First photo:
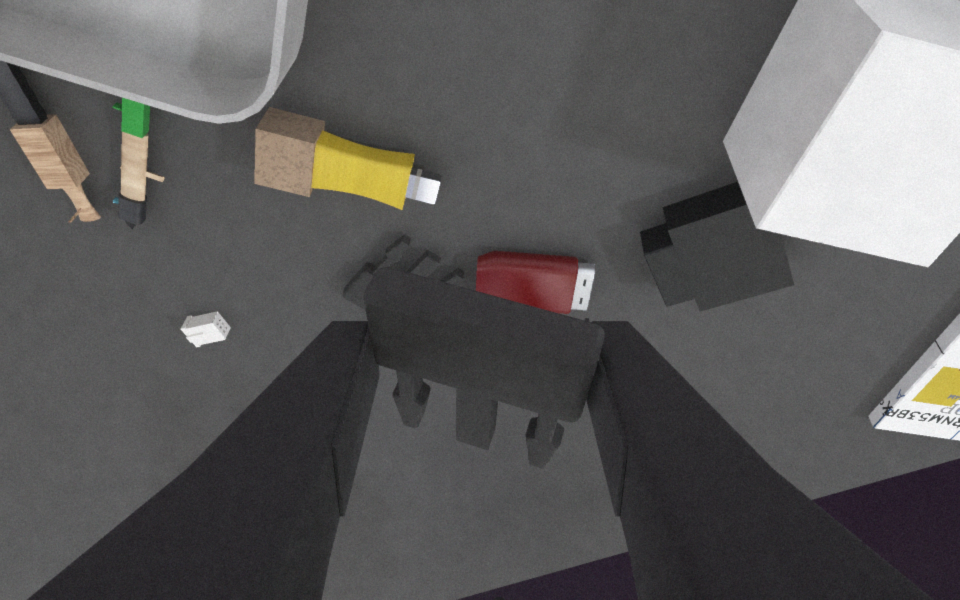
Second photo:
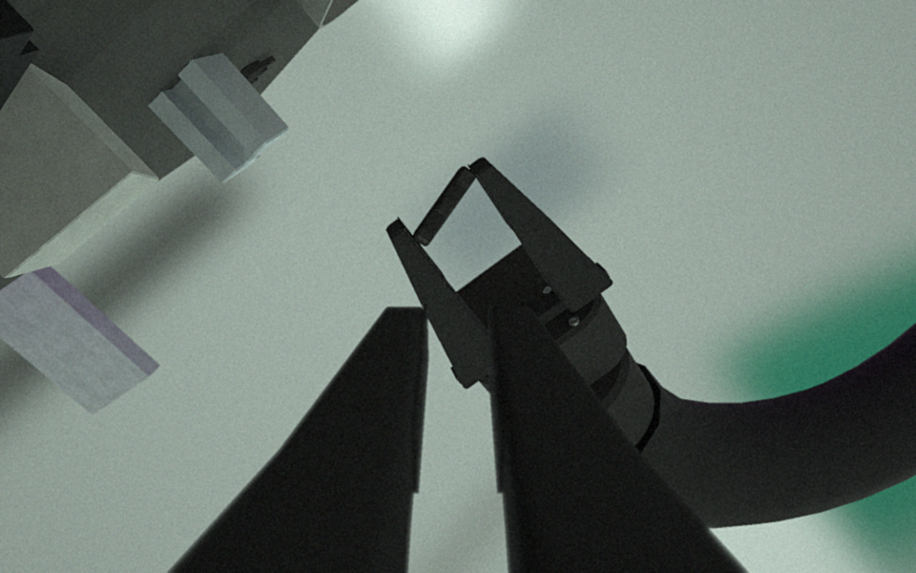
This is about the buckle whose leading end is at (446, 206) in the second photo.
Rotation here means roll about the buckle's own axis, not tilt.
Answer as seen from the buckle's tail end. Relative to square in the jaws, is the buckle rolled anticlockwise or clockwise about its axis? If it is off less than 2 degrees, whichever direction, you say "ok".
Clockwise
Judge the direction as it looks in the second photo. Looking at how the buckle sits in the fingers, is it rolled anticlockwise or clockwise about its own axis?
Anticlockwise
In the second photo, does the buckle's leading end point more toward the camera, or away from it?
Toward
